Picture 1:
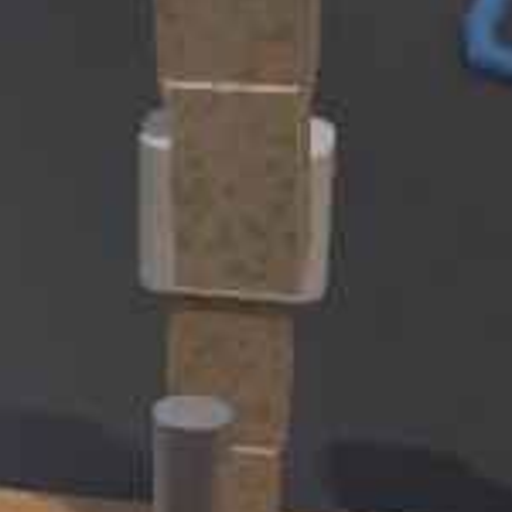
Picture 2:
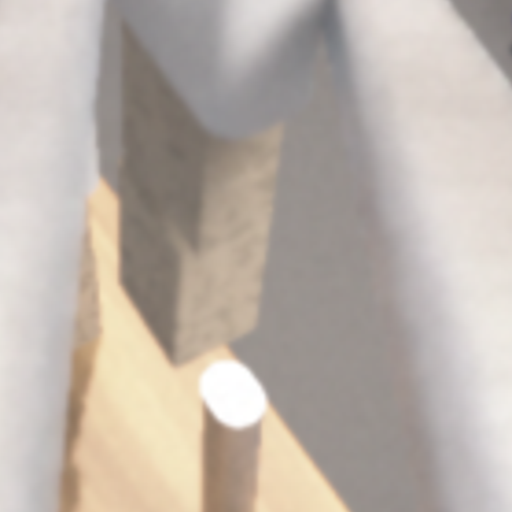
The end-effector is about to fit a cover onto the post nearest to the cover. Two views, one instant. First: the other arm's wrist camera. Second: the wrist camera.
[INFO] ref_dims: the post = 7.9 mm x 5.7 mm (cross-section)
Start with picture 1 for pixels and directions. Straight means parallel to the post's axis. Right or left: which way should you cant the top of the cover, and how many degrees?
Right, 2 degrees

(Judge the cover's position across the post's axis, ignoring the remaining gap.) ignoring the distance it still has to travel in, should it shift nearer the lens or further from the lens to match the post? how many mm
nearer the lens, 3.0 mm

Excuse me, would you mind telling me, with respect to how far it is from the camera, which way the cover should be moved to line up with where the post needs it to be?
Nearer the camera

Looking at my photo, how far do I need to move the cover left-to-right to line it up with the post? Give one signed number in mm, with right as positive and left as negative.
-4.7 mm

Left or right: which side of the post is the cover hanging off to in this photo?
right
